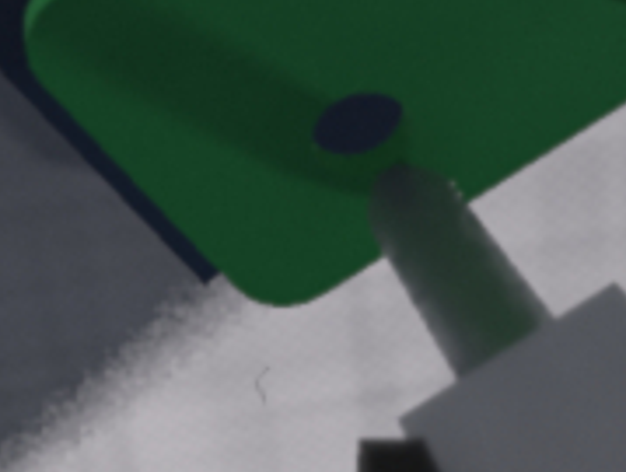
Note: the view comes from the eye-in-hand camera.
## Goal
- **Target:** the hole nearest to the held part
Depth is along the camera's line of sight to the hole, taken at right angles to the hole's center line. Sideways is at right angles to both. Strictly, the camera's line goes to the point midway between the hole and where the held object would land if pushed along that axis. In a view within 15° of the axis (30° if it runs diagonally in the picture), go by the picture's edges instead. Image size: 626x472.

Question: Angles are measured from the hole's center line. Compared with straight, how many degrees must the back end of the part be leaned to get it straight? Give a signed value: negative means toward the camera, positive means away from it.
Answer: +16°
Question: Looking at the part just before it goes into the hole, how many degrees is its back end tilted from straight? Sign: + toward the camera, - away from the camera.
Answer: +16°
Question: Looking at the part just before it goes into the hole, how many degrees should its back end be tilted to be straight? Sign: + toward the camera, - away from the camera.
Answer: -16°
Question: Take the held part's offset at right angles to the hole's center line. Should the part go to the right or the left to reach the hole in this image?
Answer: The left
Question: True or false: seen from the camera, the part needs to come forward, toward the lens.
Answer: True
